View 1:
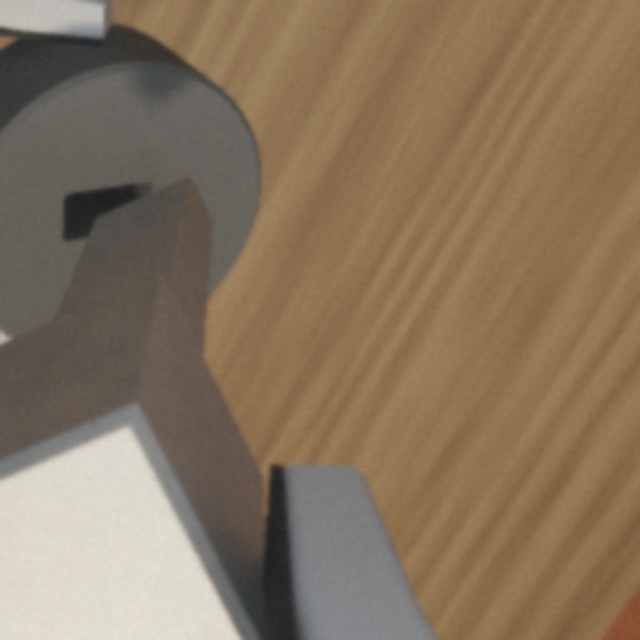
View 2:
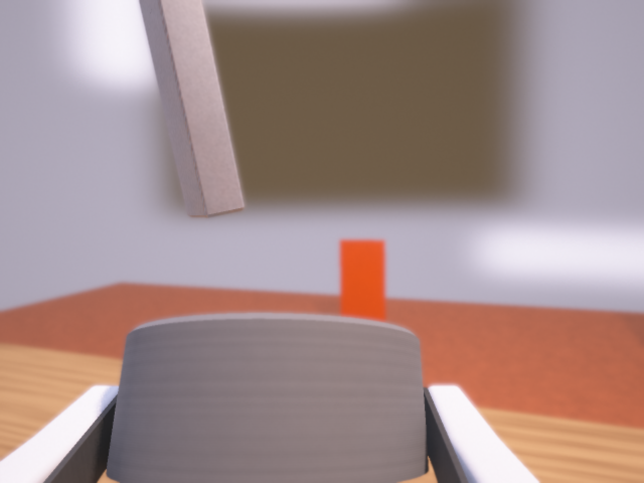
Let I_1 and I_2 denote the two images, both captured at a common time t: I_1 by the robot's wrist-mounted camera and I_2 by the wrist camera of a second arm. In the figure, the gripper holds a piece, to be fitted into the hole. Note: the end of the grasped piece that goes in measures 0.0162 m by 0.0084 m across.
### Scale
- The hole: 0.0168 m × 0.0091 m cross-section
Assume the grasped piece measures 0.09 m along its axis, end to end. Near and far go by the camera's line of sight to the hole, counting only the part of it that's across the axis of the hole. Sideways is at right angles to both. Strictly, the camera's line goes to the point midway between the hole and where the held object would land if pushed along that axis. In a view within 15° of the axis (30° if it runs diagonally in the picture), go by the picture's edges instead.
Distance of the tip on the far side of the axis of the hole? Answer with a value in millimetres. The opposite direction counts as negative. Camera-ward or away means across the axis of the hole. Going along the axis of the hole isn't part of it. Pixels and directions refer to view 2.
-2
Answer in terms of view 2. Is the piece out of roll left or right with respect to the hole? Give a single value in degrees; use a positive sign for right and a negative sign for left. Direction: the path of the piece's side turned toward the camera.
27
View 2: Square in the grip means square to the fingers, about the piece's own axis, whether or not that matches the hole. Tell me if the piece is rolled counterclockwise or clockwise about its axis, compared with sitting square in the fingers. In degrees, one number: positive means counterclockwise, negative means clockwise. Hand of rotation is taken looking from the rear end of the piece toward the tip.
28
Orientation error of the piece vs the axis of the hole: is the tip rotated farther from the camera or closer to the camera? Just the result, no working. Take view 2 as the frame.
Farther
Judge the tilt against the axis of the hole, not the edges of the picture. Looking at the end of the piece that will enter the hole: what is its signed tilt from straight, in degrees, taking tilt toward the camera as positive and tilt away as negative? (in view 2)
-27°
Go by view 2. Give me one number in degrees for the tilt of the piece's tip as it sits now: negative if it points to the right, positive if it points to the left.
-15°
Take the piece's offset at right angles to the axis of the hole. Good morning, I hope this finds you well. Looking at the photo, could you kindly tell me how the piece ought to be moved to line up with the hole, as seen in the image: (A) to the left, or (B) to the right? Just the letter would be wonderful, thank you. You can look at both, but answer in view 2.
B
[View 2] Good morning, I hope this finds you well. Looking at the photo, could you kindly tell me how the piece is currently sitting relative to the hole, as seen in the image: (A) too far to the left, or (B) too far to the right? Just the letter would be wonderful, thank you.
A
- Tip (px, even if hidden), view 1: [154, 220]
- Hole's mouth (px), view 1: [110, 211]
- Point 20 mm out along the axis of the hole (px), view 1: [157, 266]
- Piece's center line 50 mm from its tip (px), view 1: [119, 363]
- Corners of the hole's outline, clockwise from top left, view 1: [65, 194], [155, 181], [152, 226], [63, 241]
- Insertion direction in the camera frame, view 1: [-0.47, -0.36, 0.81]
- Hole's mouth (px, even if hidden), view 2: [267, 337]
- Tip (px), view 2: [215, 214]
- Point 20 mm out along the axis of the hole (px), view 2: [271, 244]
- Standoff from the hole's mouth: 25 mm
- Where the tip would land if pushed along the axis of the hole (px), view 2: [204, 334]
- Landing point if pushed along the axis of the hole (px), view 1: [91, 152]
